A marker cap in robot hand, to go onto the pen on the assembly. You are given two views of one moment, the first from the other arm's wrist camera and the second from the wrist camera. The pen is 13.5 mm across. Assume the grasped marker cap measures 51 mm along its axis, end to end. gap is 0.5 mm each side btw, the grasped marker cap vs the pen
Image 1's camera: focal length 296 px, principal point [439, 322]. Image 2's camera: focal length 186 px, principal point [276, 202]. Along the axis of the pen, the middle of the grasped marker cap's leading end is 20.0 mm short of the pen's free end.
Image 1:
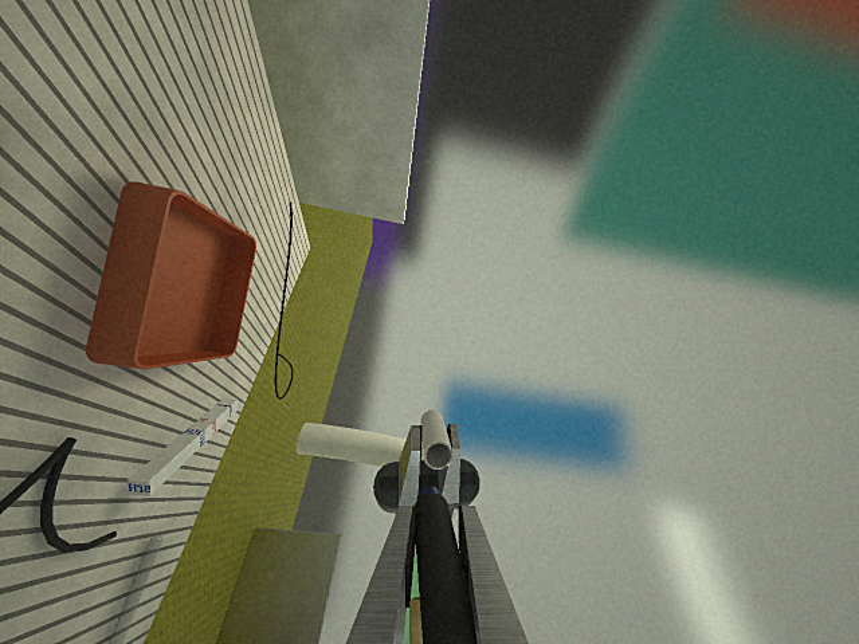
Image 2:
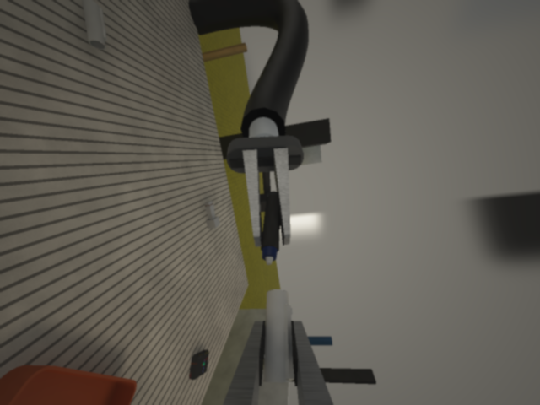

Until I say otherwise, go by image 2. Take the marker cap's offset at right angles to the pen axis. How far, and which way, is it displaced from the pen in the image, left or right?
8 mm right
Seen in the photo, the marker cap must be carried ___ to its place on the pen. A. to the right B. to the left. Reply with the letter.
B
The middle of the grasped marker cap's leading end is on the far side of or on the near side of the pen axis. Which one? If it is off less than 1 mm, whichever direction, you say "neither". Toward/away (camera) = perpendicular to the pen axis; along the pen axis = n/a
far side
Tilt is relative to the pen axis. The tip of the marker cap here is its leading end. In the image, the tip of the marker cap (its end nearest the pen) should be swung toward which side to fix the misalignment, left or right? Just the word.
right
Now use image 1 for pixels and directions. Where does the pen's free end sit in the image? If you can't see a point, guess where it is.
[428, 491]
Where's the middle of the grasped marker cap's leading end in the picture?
[438, 455]
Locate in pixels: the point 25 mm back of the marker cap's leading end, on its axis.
[434, 436]
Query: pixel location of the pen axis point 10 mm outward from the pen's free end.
[426, 479]
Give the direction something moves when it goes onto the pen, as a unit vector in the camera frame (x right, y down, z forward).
[0.14, 0.07, -0.99]
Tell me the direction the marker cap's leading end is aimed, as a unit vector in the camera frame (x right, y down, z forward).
[0.10, 0.07, -0.99]
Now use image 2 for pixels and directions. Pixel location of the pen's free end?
[268, 263]
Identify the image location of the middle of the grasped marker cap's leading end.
[277, 292]
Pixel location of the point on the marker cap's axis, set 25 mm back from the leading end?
[277, 331]
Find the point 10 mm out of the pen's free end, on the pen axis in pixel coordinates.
[267, 275]
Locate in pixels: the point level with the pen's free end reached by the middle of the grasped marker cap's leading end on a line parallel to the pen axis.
[278, 268]
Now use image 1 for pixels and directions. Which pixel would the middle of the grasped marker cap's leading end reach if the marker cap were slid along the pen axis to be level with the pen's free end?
[443, 475]
